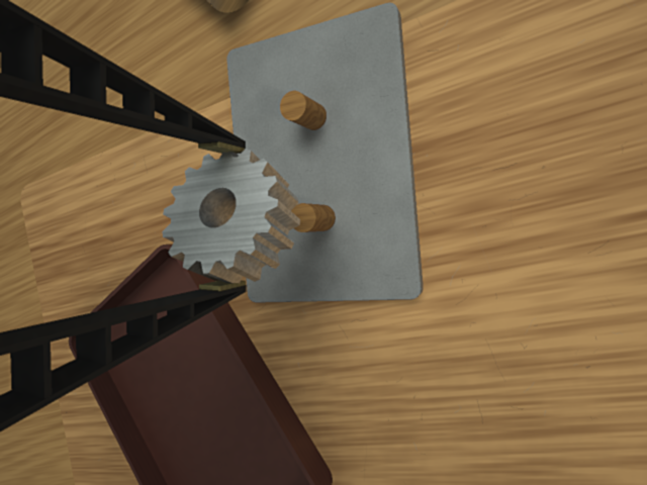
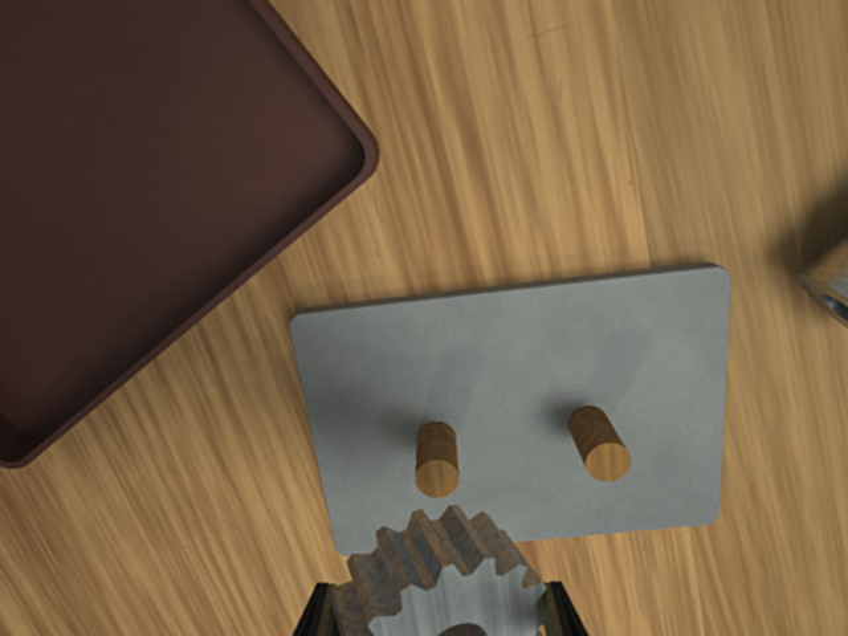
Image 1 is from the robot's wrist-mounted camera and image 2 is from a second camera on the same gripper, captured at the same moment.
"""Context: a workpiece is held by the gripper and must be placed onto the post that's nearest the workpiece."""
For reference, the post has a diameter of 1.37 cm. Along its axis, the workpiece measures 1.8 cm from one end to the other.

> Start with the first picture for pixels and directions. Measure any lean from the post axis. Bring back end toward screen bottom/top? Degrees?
Toward screen bottom, 21°
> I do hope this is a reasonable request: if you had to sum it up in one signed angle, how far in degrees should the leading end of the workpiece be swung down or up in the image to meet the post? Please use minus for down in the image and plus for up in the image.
+21°
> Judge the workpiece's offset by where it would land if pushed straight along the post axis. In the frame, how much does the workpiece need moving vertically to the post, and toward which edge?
3 mm, toward the top edge
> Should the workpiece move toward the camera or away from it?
toward
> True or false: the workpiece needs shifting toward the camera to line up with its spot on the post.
True
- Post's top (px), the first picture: [302, 217]
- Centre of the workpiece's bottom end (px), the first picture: [244, 225]
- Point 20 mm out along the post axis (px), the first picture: [281, 217]
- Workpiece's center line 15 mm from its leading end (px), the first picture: [221, 210]
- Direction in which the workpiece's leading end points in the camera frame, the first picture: [0.36, 0.31, 0.88]
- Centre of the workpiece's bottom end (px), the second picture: [425, 589]
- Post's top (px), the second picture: [437, 479]
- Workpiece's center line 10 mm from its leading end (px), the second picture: [441, 623]
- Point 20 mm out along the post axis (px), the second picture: [437, 521]
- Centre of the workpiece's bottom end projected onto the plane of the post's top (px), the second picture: [427, 475]
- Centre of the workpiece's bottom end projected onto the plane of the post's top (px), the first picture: [299, 224]
